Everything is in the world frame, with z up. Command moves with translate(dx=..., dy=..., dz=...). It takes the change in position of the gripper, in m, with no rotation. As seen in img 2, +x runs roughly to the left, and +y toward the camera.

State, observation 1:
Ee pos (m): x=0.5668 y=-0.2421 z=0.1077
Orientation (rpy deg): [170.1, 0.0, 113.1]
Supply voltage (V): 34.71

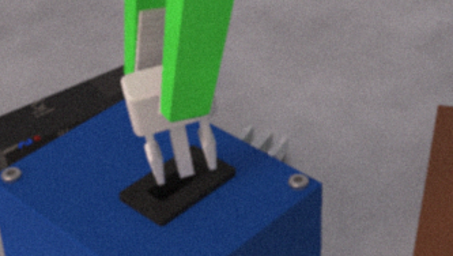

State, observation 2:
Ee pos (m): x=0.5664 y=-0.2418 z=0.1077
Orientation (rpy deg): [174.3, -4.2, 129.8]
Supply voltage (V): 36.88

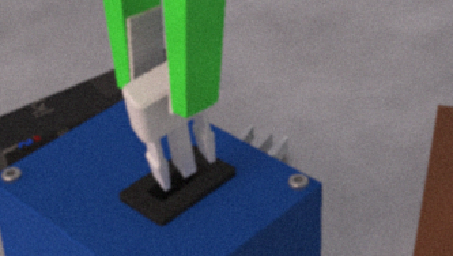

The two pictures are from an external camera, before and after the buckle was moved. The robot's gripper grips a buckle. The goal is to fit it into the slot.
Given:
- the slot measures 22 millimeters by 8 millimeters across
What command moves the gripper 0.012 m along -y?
translate(dx=0.0000, dy=-0.0120, dz=0.0000)

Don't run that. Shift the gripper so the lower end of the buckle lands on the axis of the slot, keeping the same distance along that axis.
translate(dx=0.0022, dy=-0.0085, dz=0.0000)
